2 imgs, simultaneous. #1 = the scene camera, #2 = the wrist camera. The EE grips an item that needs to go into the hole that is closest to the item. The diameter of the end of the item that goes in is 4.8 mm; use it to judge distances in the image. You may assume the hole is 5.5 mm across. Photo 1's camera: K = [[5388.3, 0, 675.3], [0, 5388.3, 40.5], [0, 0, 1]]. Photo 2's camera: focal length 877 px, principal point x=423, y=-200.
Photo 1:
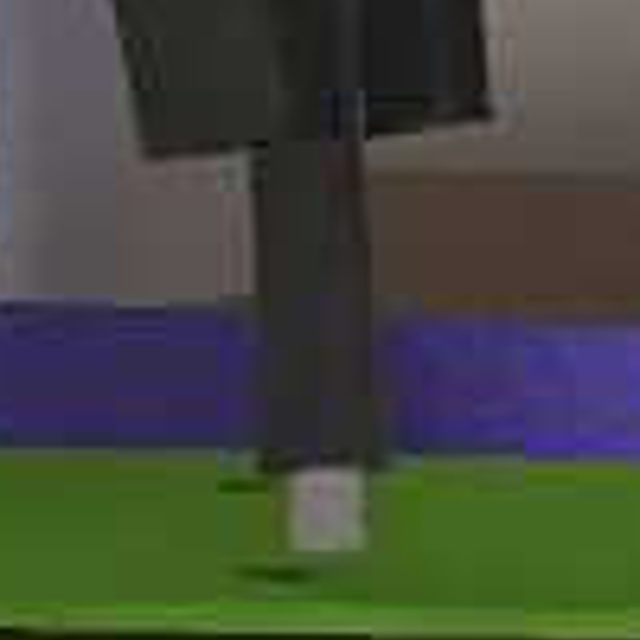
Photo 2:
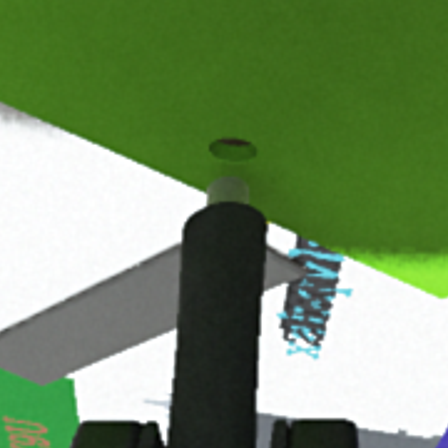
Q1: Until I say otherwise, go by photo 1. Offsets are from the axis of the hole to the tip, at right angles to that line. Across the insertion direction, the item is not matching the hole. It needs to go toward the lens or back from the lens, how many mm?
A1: Back from the lens, 3.6 mm.
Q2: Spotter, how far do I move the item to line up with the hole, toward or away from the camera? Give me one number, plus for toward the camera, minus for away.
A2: -3.6 mm
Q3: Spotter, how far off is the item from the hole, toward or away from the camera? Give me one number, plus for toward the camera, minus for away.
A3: +3.6 mm
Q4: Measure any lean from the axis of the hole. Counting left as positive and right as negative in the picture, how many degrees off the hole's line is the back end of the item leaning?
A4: 5°
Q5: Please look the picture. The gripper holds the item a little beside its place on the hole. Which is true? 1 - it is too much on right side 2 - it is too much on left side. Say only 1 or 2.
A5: 1
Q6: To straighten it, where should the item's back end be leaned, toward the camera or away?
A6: It should be leaned toward the camera.
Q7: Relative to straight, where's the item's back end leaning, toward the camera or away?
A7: It's leaning away from the camera.
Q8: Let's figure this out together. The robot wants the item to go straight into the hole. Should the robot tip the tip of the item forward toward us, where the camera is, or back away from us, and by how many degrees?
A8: Back away from us, 14 degrees.
